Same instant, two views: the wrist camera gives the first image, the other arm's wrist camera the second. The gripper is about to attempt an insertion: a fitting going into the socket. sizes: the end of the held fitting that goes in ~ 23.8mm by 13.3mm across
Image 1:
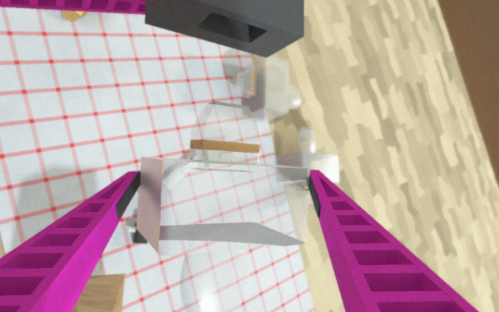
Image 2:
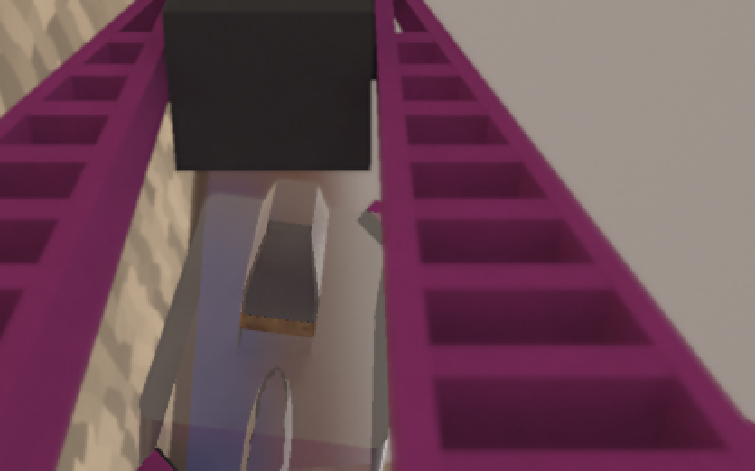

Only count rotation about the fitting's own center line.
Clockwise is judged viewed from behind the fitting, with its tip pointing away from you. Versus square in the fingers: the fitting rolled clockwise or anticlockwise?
clockwise
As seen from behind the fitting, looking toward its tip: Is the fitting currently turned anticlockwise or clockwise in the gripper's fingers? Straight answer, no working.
clockwise
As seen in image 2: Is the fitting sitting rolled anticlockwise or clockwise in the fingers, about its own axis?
anticlockwise
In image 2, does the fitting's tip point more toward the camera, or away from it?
toward
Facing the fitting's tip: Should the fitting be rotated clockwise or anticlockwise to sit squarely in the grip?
clockwise
